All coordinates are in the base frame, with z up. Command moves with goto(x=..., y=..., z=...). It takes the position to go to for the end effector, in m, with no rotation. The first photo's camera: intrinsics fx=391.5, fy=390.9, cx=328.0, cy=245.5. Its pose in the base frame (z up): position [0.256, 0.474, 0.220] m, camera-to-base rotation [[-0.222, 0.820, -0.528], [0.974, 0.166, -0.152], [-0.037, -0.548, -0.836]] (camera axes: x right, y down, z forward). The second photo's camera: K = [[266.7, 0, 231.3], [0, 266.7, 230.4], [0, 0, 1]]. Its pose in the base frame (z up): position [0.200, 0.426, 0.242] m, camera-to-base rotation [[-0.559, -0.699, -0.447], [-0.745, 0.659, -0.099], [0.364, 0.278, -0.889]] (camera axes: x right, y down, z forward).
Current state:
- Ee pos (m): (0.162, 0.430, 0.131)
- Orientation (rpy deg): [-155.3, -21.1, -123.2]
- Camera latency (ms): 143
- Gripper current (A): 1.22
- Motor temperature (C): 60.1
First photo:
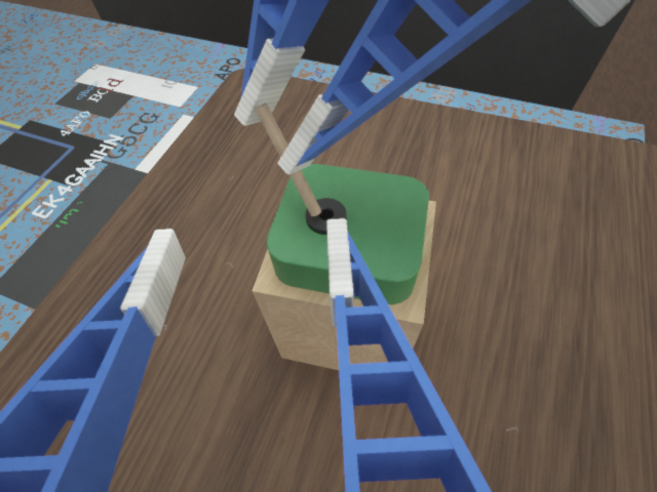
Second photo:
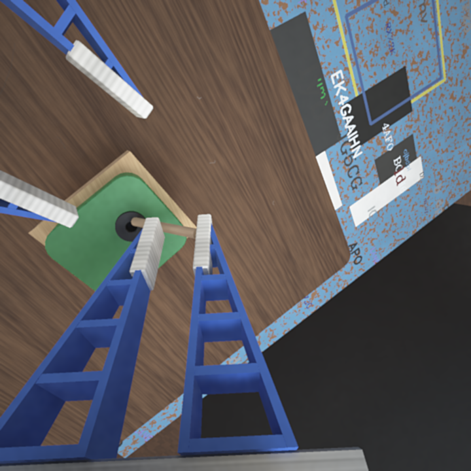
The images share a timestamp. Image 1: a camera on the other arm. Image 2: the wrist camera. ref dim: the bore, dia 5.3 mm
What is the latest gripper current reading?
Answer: 1.22 A
